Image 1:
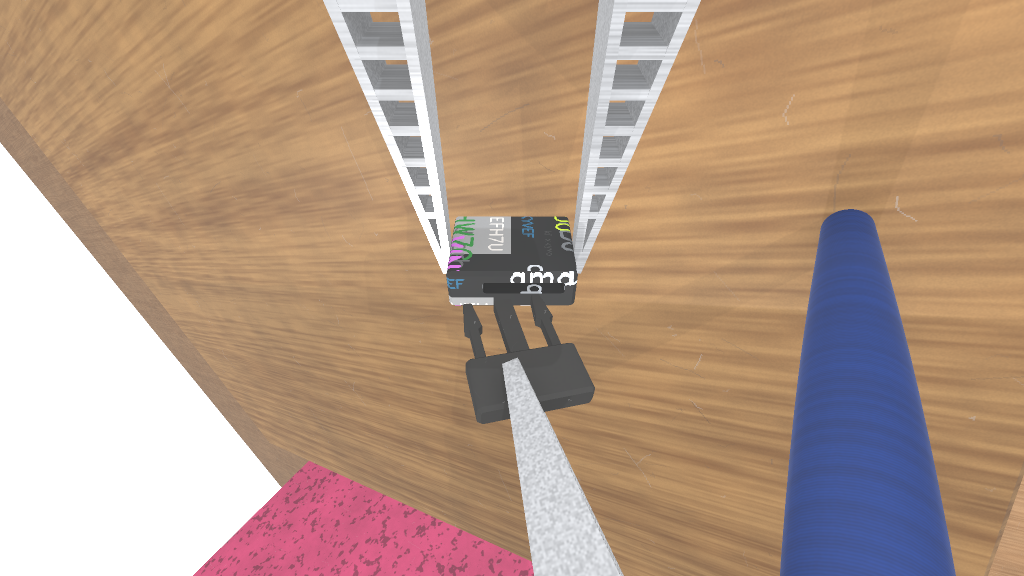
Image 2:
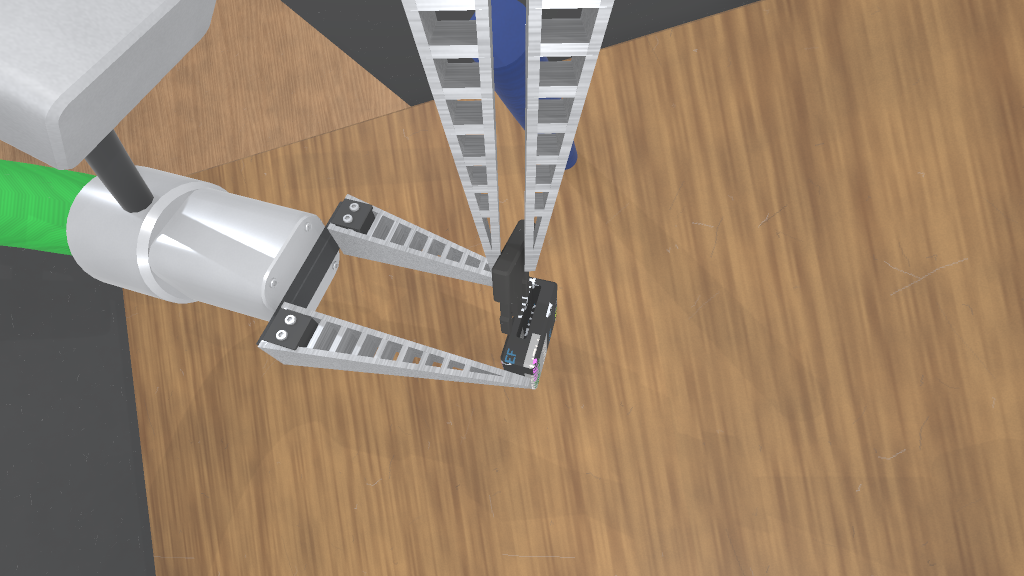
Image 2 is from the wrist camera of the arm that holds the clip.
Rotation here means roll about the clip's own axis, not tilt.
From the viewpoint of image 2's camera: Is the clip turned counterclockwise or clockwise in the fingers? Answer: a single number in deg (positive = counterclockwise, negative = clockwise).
-21
